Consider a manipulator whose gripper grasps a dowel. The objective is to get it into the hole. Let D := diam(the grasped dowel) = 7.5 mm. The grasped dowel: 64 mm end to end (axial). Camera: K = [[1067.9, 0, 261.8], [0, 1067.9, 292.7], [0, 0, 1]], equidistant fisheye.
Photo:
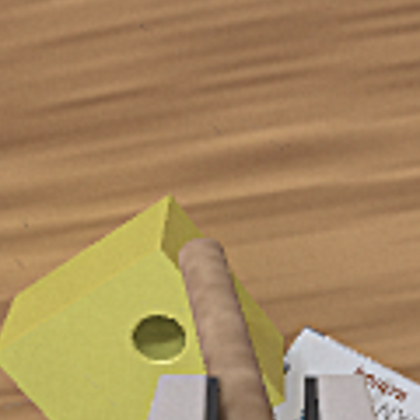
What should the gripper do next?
Swing the dowel's tail end 13 deg left and 8 deg closer to the camera, pivoting on its tip. Shift the dowel 5.0 mm left and 20.1 mm farther from the camera. Then guide it straight in.

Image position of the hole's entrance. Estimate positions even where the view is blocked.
(159, 340)

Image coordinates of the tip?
(201, 256)

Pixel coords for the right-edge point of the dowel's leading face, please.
(224, 256)

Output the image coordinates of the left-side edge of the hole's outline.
(133, 336)

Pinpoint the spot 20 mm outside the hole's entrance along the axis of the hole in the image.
(149, 406)

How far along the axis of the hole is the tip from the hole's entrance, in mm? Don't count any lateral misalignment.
5.2 mm

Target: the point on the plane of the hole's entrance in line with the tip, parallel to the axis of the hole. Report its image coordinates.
(202, 241)
